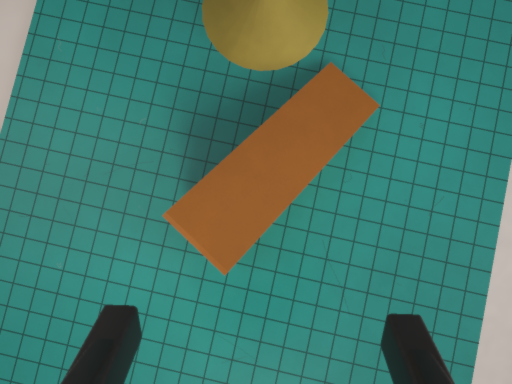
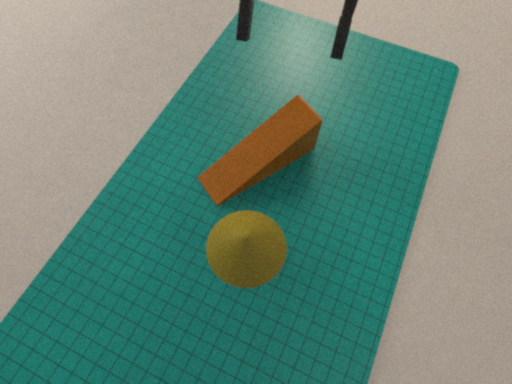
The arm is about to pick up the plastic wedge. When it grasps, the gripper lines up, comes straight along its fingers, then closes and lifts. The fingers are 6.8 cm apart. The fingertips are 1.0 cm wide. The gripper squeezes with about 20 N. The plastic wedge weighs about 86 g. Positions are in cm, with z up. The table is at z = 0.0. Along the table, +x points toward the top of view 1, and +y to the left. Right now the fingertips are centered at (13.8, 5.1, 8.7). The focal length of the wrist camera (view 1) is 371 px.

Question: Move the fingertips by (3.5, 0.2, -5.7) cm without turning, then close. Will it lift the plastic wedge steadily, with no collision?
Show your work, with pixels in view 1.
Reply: Open fingertips: (180, 204) and (334, 208)
Their height above the table: 3.0 cm
Way in: a finger hits the plastic wedge at (169, 222).
Answer: No.

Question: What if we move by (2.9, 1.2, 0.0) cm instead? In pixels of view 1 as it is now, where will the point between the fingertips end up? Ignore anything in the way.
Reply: (219, 221)

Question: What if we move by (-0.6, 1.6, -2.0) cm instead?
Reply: (211, 326)
